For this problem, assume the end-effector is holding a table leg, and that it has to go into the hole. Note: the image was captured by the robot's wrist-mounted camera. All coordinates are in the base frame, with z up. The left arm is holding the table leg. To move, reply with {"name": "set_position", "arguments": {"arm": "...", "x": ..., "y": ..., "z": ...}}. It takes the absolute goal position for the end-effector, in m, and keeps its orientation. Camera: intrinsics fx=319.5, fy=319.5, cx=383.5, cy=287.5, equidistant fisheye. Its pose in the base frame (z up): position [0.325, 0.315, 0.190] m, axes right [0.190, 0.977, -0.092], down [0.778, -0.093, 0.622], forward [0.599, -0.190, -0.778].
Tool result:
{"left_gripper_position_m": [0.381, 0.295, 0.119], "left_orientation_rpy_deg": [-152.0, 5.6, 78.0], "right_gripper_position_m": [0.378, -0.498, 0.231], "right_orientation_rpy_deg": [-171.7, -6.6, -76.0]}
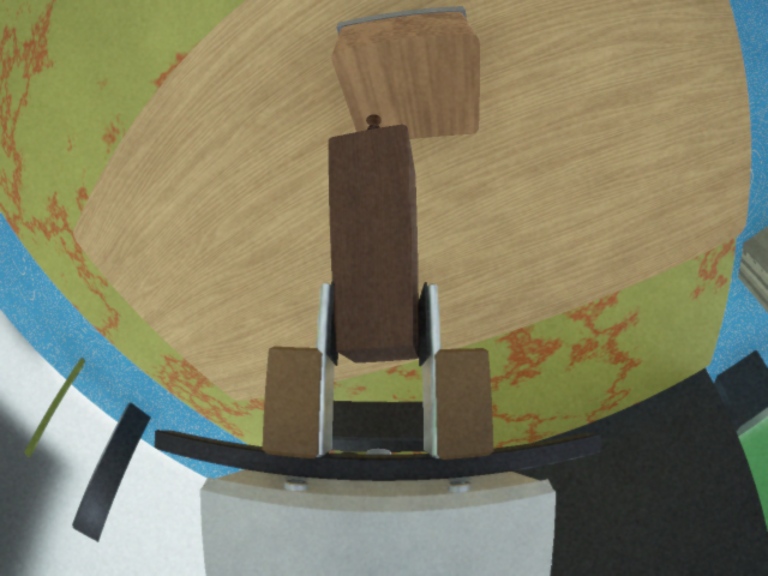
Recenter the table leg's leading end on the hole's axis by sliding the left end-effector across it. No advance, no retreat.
{"name": "set_position", "arguments": {"arm": "left", "x": 0.387, "y": 0.293, "z": 0.116}}
